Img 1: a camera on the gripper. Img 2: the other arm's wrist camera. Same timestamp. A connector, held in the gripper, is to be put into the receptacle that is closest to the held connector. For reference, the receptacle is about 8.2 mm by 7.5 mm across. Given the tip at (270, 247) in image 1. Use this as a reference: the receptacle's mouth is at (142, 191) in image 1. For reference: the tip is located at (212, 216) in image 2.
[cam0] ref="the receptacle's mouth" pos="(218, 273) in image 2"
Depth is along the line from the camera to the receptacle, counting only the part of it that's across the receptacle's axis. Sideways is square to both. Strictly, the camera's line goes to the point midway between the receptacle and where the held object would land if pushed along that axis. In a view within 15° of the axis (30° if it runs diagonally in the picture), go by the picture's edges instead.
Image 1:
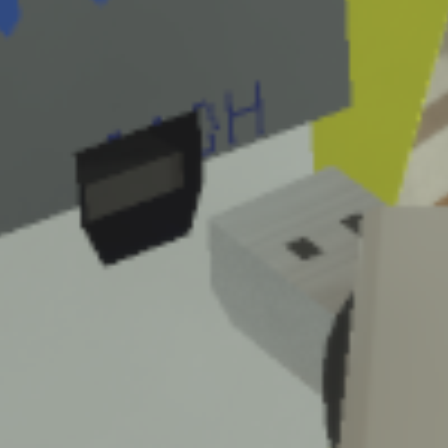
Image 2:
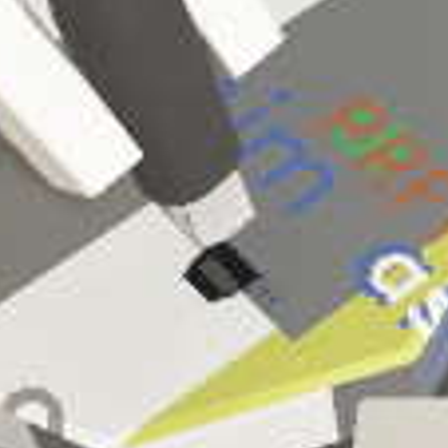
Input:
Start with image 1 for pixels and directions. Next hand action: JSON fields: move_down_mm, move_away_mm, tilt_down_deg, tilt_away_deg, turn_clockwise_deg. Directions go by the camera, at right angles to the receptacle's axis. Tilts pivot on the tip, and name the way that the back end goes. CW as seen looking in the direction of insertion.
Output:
{"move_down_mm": 0.9, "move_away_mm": 0.3, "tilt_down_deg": -5, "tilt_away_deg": -4, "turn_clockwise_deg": 3}
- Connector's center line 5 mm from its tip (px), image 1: (325, 289)
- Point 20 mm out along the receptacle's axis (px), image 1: (356, 318)
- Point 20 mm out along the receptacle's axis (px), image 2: (194, 178)
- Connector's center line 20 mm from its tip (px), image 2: (170, 123)
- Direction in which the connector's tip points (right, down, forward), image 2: [0.12, 0.50, 0.86]
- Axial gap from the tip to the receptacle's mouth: 11.9 mm
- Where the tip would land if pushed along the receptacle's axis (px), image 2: (226, 271)
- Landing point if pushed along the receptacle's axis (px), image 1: (147, 174)
